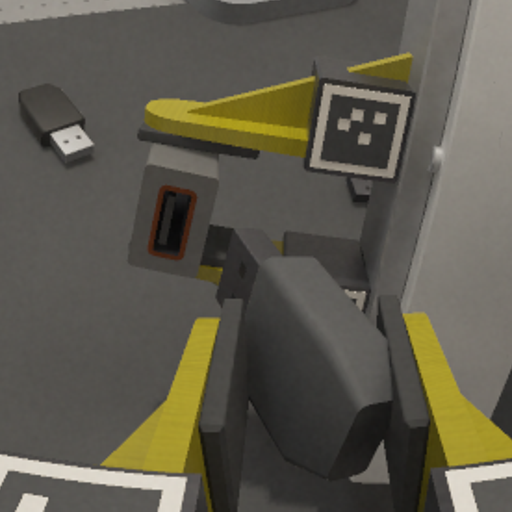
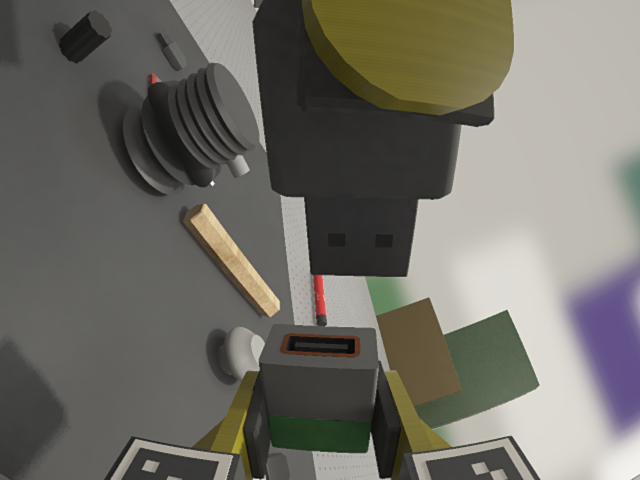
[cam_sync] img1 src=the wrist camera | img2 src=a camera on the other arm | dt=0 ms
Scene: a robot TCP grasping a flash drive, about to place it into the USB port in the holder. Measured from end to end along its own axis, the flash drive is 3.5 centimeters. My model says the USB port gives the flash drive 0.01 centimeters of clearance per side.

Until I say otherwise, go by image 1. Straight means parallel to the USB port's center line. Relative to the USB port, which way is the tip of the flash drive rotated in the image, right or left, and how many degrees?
Left, 19 degrees
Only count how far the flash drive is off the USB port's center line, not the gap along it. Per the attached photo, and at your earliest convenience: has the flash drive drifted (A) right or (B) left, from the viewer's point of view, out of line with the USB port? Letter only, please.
A
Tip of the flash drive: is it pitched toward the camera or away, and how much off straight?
Toward, 4°
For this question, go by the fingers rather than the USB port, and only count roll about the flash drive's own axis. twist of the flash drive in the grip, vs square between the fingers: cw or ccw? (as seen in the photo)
cw
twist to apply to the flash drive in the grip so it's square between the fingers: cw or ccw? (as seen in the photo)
ccw
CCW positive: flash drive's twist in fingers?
-19°
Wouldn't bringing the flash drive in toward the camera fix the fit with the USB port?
No
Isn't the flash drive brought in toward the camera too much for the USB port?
Yes
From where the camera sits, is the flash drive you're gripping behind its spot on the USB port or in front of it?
In front
